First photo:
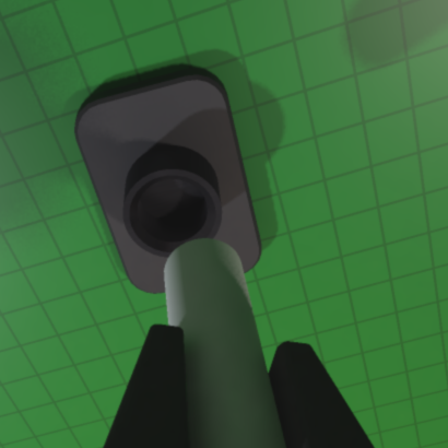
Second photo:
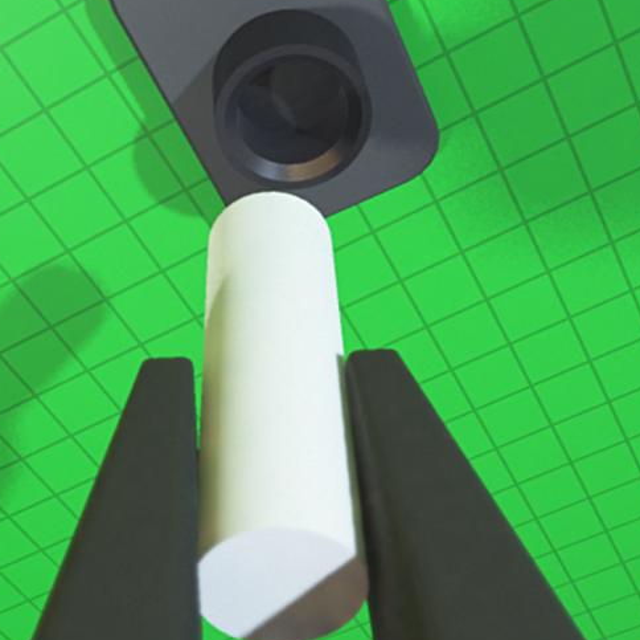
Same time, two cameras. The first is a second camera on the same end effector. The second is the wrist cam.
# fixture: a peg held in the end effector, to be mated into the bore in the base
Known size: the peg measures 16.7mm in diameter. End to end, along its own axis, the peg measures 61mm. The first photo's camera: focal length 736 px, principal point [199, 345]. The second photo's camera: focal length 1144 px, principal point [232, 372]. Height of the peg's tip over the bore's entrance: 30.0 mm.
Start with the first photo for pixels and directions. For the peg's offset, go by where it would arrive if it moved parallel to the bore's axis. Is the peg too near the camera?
Yes
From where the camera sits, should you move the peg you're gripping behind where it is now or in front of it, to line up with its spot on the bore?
Behind
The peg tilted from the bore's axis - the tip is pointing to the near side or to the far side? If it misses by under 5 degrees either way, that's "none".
none
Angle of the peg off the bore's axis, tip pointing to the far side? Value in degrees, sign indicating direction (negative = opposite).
-1
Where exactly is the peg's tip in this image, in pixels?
[203, 272]
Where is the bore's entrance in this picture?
[172, 215]
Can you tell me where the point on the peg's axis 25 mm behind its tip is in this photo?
[215, 346]
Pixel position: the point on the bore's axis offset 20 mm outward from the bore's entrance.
[173, 258]
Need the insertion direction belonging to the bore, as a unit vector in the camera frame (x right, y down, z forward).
[-0.04, -0.62, 0.78]
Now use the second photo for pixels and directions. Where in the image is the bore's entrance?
[293, 120]
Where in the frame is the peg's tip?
[269, 246]
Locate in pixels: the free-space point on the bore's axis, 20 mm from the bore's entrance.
[304, 184]
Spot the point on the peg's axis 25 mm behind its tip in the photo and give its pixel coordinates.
[273, 358]
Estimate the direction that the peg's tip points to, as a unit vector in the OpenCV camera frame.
[0.01, -0.62, 0.78]
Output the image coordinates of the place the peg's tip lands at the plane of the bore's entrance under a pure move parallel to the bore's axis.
[257, 143]
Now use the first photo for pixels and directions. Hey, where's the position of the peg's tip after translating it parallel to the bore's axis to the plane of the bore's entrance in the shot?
[197, 205]
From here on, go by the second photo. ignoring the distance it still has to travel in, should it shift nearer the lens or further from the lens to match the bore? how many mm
nearer the lens, 3 mm
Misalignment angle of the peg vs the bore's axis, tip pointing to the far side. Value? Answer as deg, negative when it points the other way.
1
